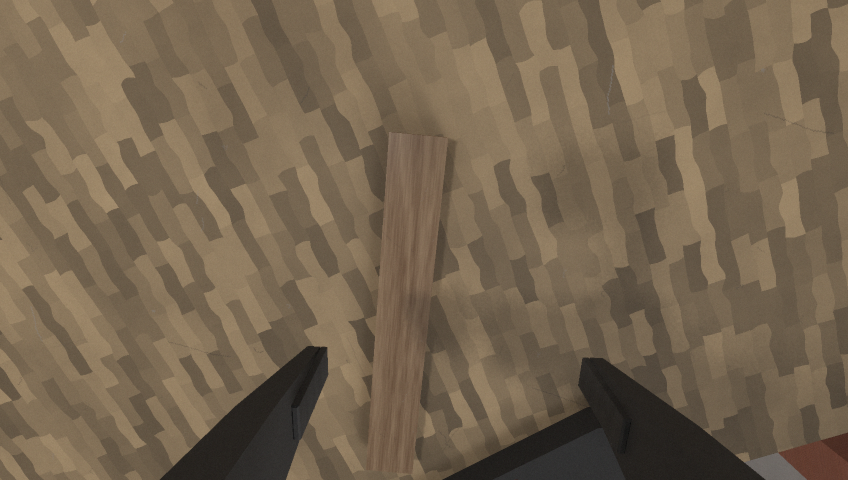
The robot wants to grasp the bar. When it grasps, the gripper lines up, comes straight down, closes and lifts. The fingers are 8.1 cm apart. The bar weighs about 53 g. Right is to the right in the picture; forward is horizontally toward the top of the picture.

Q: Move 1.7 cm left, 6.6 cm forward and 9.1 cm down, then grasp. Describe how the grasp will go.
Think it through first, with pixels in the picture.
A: Open fingertips: (330, 141) and (493, 147)
Their height above the table: 0.6 cm
Way in: clear.
The fingers overlap it by 0.9 cm from their tips.
Width at the pads: 2.7 cm
Once gripped, the pads press on it head-on.
Weight: about 53 g
Center of mass: (403, 317), 9.5 cm horizontally from the middle of where it's gripped
The pads can hold that.
Answer: It's held firmly, and lifts cleanly.
